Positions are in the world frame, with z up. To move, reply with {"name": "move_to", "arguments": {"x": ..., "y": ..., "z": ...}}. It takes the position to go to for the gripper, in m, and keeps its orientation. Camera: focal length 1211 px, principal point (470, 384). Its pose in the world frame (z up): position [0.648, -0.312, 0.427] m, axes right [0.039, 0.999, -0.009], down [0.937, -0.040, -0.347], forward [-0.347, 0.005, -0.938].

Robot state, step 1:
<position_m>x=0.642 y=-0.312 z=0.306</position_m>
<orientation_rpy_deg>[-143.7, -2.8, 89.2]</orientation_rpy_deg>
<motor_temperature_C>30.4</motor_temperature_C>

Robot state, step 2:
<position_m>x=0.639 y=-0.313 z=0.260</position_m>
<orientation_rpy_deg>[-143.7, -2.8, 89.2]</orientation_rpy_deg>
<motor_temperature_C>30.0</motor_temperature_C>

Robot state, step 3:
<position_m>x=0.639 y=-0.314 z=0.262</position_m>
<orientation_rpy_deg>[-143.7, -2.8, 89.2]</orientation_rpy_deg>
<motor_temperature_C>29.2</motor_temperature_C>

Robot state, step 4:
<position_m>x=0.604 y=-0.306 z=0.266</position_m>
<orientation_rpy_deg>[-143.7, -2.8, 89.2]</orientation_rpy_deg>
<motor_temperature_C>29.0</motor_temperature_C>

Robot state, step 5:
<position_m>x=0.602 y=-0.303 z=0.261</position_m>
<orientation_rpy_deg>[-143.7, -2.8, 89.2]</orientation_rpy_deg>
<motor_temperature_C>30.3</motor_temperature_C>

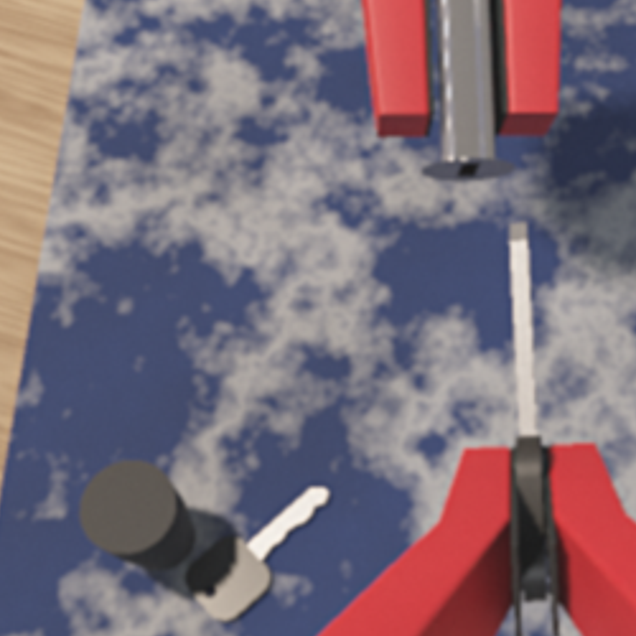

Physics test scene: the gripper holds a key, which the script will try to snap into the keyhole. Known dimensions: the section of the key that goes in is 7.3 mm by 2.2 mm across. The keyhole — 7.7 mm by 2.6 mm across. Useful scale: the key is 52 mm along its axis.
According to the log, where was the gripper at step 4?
x=0.604 y=-0.306 z=0.266
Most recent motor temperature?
30.3 C
